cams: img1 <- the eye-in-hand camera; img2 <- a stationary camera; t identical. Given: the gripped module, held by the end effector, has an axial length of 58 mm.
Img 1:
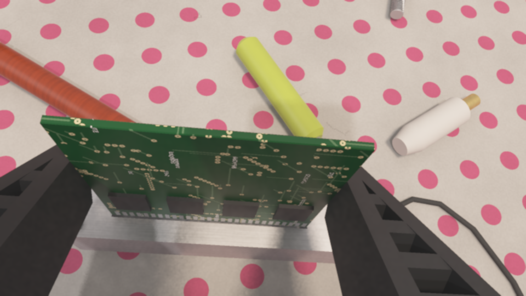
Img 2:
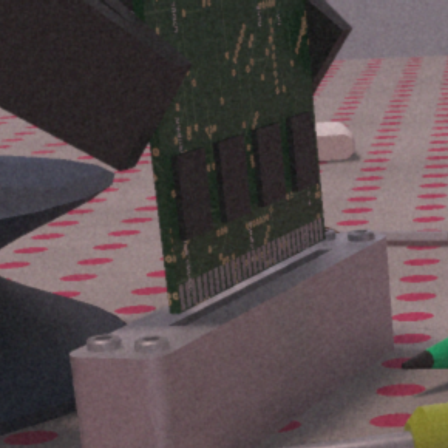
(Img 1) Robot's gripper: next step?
It's lined up and straight, so slide it straight in.
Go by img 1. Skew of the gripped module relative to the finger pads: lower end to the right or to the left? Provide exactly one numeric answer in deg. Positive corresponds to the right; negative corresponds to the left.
0
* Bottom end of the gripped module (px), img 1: x=211, y=218
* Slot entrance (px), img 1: x=211, y=218
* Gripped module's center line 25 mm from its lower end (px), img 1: x=212, y=192
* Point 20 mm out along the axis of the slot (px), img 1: x=211, y=198
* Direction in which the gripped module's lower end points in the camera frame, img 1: [-0.12, 0.41, 0.91]
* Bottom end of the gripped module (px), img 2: x=254, y=273
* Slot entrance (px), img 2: x=257, y=284
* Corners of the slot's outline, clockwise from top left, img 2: x=168, y=325, x=318, y=249, x=332, y=249, x=185, y=326
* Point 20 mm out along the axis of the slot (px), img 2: x=244, y=154
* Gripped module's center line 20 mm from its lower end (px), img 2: x=241, y=143
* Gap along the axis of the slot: 0.16 cm
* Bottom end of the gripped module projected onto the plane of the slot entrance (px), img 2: x=255, y=284
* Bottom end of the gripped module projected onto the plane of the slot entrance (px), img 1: x=211, y=219
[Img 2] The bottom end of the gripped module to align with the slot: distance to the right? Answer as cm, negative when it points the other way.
+0.03
